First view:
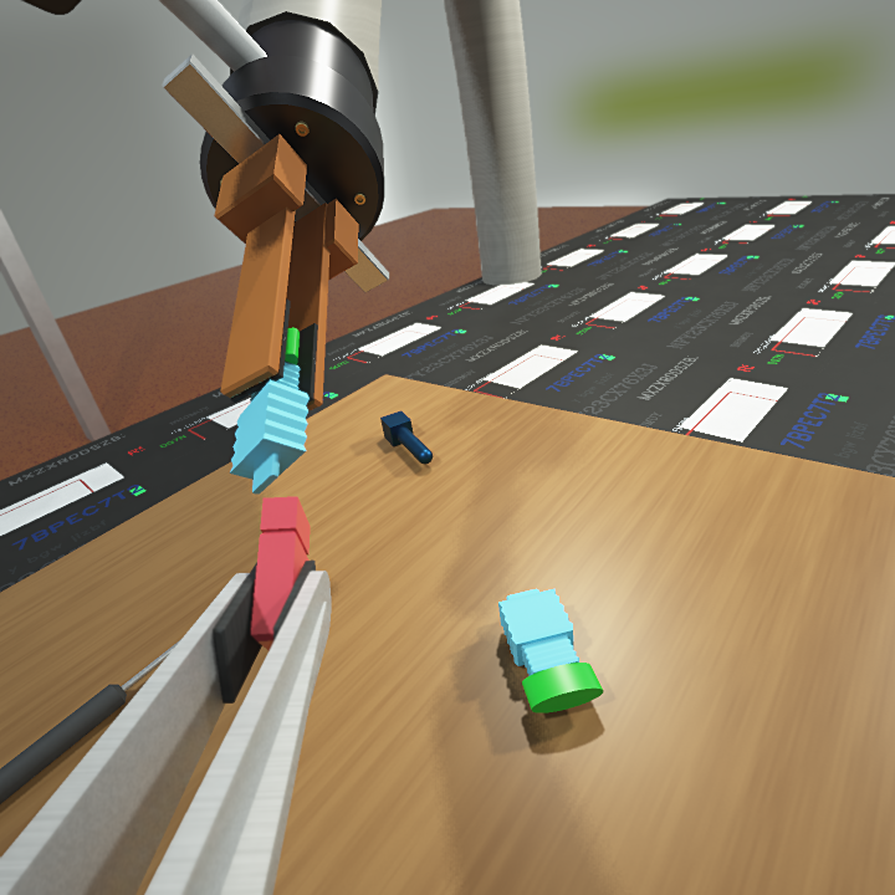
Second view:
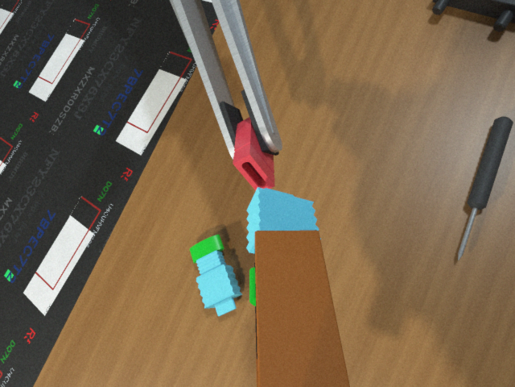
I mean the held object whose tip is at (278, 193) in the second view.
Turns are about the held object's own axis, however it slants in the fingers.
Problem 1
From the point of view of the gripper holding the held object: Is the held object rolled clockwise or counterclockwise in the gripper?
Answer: Clockwise

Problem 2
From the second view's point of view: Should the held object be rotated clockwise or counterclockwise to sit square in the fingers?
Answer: Counterclockwise

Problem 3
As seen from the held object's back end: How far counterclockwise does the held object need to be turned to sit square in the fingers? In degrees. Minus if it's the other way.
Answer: 19
